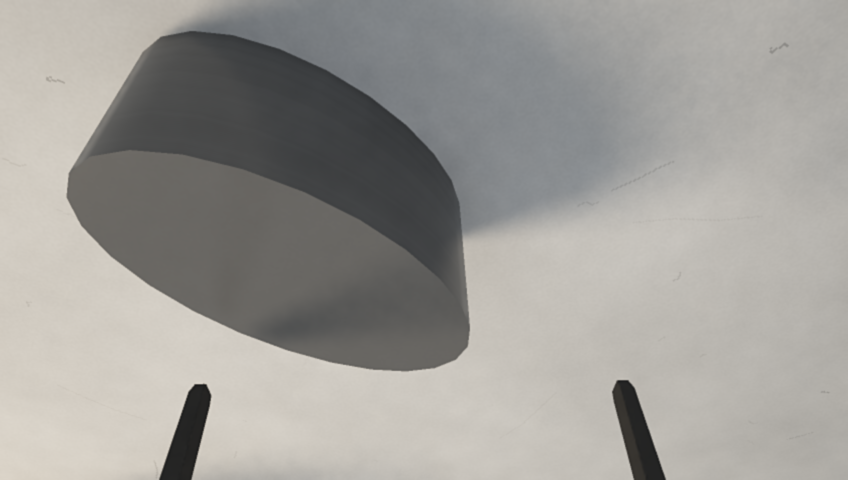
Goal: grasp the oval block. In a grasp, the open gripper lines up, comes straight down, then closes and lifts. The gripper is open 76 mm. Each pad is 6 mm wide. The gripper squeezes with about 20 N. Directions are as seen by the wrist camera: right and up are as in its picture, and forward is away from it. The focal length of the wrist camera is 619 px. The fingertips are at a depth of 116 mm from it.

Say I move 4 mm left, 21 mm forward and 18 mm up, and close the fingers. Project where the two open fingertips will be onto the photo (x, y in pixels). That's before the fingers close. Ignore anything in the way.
[225, 284] and [567, 282]

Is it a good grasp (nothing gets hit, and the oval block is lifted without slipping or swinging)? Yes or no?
No

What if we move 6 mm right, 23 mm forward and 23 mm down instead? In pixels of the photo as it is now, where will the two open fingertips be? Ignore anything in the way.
[272, 466] and [610, 462]
